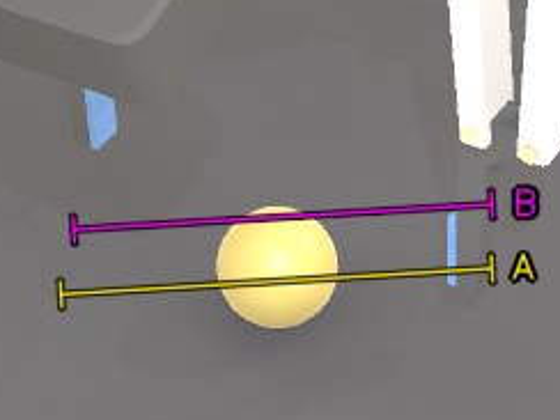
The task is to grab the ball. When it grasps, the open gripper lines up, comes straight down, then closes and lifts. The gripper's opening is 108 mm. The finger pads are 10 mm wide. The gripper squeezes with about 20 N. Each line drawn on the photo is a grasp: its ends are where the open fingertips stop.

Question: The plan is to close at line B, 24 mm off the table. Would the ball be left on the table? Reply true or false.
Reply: true
